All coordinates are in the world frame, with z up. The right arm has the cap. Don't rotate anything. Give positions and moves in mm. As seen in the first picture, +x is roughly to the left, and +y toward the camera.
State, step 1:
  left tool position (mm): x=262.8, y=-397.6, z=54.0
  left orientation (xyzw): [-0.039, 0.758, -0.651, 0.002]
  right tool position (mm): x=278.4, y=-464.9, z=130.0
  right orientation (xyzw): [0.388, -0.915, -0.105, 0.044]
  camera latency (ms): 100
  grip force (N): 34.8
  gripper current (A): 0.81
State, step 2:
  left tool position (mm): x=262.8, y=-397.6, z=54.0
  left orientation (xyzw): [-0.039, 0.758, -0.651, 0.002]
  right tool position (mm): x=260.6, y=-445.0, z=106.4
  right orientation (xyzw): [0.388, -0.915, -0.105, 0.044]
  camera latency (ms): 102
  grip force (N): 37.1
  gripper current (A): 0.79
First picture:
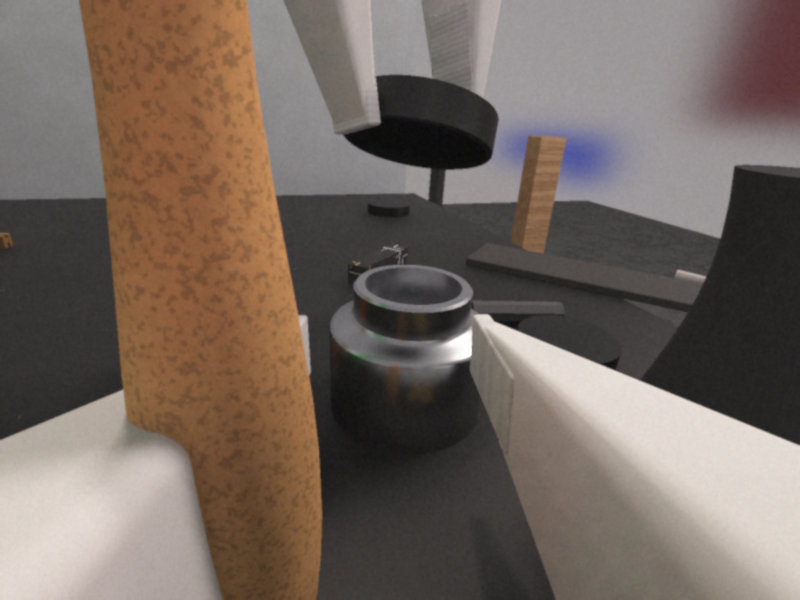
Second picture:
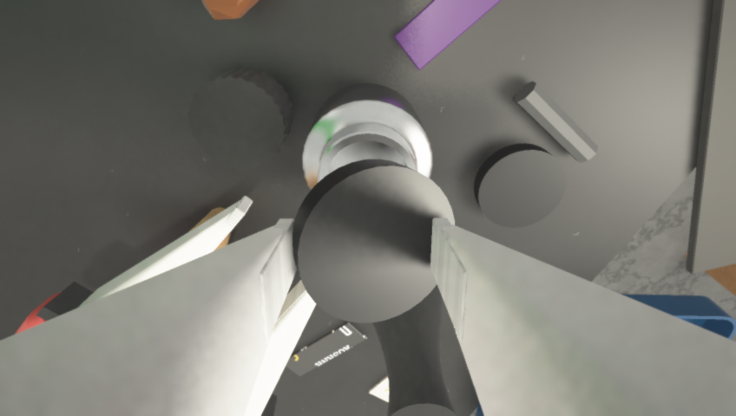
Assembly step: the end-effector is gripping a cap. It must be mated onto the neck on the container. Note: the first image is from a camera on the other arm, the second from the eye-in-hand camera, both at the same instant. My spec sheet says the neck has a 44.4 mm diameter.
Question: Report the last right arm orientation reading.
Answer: [0.388, -0.915, -0.105, 0.044]
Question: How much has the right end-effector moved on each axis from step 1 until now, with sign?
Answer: x=-17.8, y=19.9, z=-23.6
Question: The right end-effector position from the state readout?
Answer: x=260.6, y=-445.0, z=106.4
